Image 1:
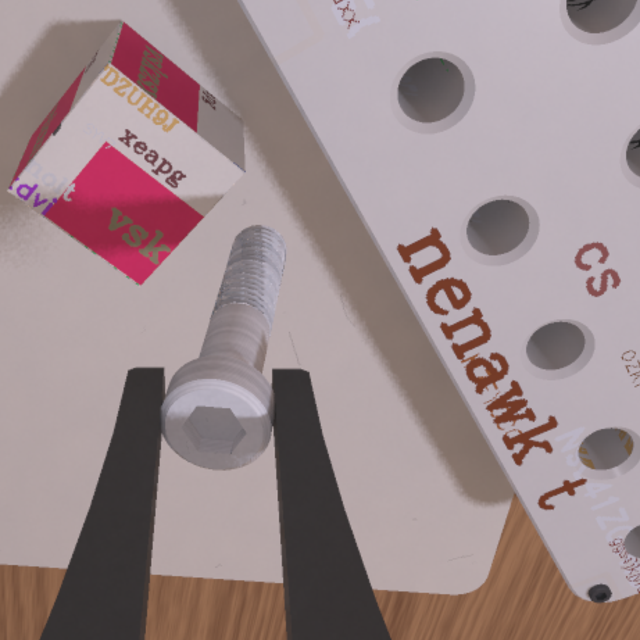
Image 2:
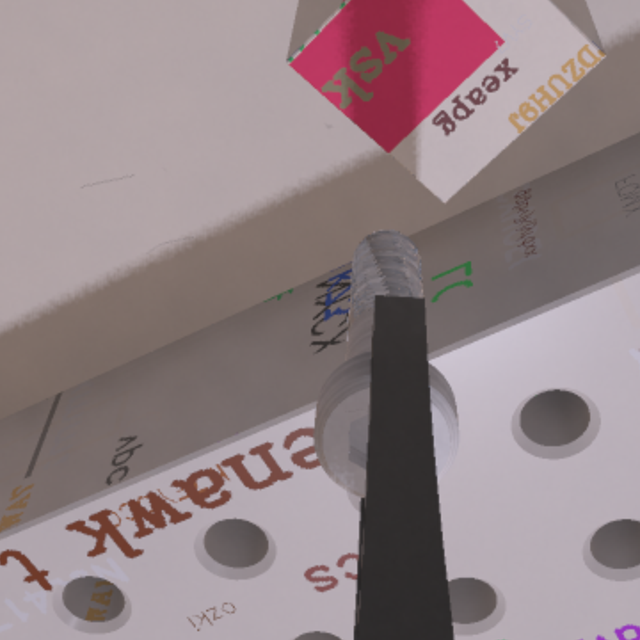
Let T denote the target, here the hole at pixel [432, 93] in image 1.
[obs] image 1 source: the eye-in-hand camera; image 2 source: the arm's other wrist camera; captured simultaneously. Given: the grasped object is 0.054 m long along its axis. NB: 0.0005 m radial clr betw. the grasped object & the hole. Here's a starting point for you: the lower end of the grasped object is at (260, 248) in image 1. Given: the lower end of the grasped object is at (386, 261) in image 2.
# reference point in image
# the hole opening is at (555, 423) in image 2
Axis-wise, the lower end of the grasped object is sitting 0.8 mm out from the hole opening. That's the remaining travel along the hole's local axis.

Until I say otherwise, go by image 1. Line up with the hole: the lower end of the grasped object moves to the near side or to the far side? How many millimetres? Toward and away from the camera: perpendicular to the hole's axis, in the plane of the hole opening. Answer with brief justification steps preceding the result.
Image 1: tip at (260, 248), hole at (432, 93)
Image 2: tip at (386, 261), hole at (555, 423)
Let g be the gap along the axis, d the offset away from image 1's camera, and s the offset to the right in image 1
s ≈ -34.3 mm
In image 1 it looks 9.0 mm out along the axis: 0.37 g + 0.9 d + 0.24 s = 9.0
In image 2 it looks -26.7 mm out along the axis: 0.6 g + 0.02 d + 0.8 s = -26.7
Solving: g = 0.6 mm, d = 18.9 mm
=> 18.9 mm to the near side
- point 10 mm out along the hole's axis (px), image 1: (443, 115)
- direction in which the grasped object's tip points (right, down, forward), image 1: [0.17, -0.55, 0.82]
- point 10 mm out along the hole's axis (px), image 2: (562, 463)
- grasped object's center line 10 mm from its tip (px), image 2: (386, 287)
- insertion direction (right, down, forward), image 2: [0.03, -0.55, 0.83]
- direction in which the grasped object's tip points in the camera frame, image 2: [0.02, -0.42, 0.91]
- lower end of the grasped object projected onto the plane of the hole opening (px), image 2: (386, 258)
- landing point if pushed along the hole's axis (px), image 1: (260, 246)
